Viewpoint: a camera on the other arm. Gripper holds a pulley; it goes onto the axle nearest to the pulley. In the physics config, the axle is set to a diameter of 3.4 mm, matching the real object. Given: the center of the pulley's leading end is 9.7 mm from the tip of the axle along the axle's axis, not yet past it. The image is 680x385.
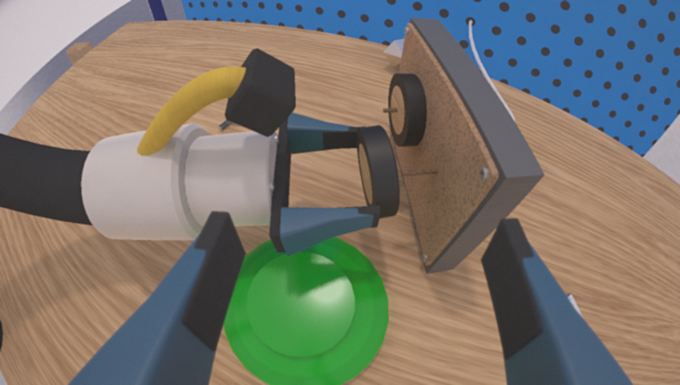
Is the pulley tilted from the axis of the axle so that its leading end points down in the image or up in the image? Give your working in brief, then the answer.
Leading end at (386, 170)
10 mm back along its center line: (370, 173)
If it were straight, that would be at (370, 171)
The difference has a component of 1.6 px down in the image
At about 1.69 px/mm, that's 1.6 / 1.69 = 0.9 mm
Its tail end leans asin(0.9 / 10) = 5° that way, so its leading end points up in the image
Final answer: up
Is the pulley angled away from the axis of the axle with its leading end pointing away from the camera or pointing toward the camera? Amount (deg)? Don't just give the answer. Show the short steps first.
If it were straight, the pulley would be seen about 77° from end-on
It's seen about 78° from end-on
Its tail end leans 78 - 77 = 1° away from the camera, so its leading end points toward the camera
Final answer: 1° toward
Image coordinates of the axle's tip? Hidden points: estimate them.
(401, 173)
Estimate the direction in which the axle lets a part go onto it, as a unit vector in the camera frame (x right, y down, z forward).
[0.99, -0.08, 0.06]
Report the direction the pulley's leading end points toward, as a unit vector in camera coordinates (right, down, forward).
[0.98, -0.17, 0.03]
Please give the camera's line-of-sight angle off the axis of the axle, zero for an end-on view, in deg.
74
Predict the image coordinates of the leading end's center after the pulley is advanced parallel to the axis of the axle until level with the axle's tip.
(402, 169)
